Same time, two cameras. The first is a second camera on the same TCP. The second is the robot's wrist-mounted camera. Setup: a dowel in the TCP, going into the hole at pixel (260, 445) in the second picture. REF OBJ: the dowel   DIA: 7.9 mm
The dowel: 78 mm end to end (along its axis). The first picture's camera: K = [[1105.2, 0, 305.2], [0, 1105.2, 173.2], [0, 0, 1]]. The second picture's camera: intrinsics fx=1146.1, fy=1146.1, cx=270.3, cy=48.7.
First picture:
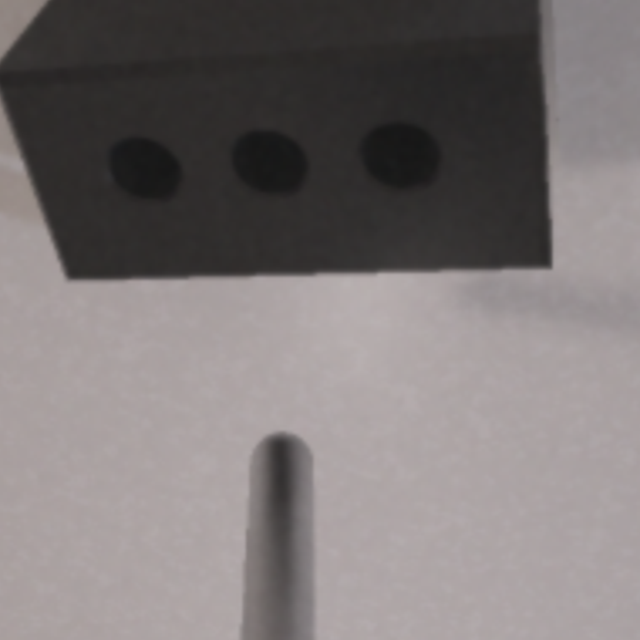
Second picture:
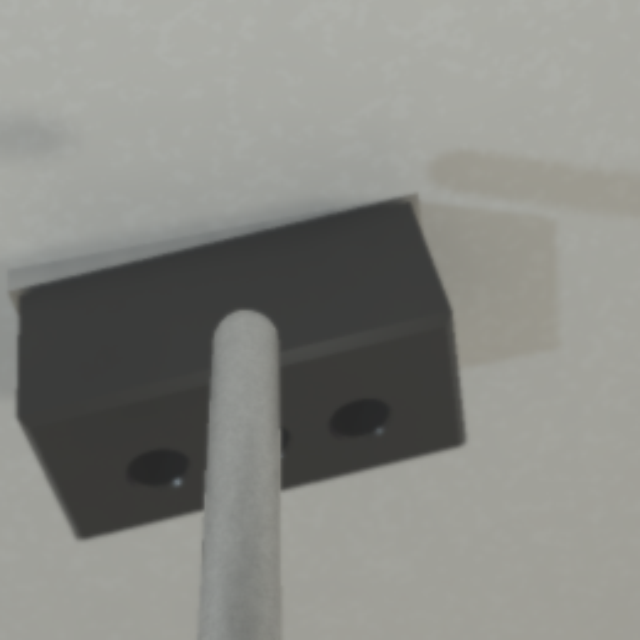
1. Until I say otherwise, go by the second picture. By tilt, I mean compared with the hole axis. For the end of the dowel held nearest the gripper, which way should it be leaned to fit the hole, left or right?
right
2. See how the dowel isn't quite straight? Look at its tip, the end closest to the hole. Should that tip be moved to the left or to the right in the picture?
Left
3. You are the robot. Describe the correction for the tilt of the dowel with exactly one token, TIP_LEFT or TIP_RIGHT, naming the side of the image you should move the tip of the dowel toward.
TIP_LEFT
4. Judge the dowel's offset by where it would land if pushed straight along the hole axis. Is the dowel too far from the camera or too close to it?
Too close to the camera, by 36 mm.
